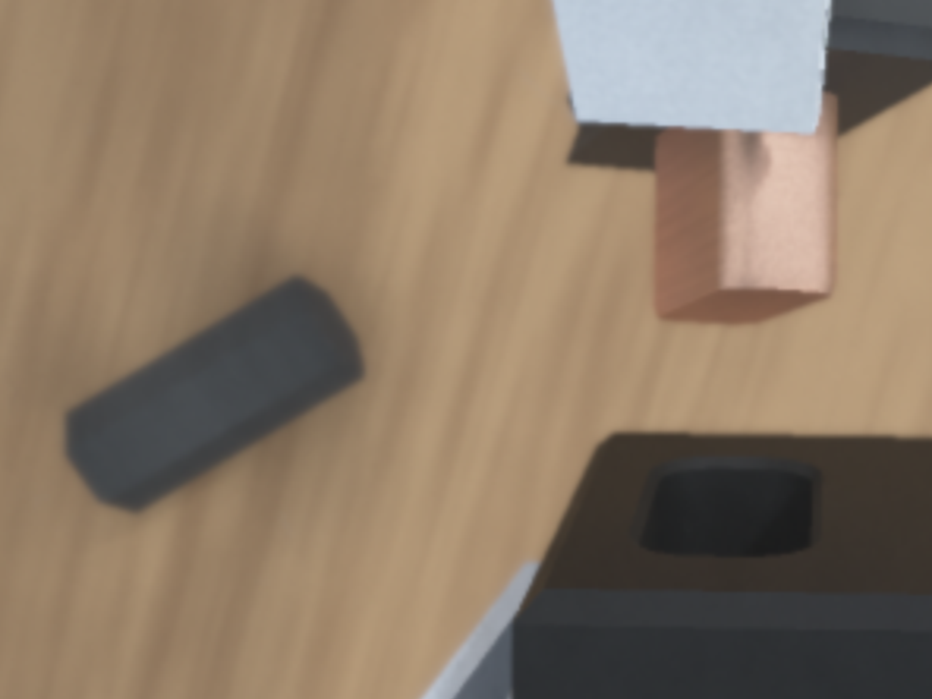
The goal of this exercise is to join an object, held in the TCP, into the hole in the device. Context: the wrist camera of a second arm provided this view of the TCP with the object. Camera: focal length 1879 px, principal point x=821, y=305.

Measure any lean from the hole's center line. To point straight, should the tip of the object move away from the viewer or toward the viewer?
away
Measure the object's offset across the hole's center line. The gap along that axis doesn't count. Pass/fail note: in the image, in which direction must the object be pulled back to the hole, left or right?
Left
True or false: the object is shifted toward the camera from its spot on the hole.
False
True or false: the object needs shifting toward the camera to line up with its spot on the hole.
True
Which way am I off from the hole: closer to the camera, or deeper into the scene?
Deeper into the scene.
